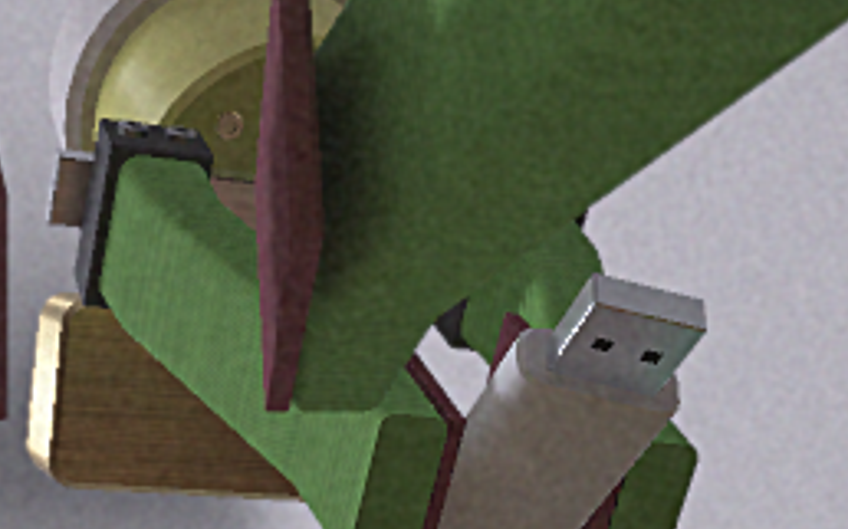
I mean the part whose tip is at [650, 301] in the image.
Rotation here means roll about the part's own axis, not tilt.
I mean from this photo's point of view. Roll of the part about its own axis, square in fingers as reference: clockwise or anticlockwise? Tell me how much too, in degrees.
9° clockwise
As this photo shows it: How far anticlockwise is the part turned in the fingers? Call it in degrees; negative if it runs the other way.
-9
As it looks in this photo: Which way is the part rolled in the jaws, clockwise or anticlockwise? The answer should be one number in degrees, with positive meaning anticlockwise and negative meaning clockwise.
-9
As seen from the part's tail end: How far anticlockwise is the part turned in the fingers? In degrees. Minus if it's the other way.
9
